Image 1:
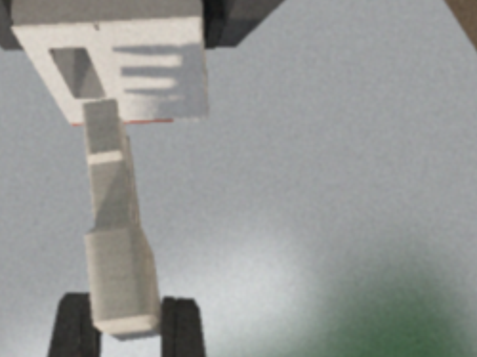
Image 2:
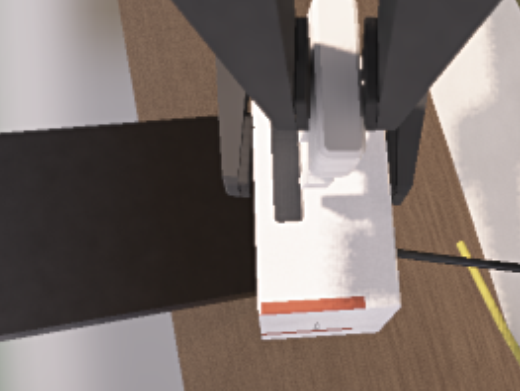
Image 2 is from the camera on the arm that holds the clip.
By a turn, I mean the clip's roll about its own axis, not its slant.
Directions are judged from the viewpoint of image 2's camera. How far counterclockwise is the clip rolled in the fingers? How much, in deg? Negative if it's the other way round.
3
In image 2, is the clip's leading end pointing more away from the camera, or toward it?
Away
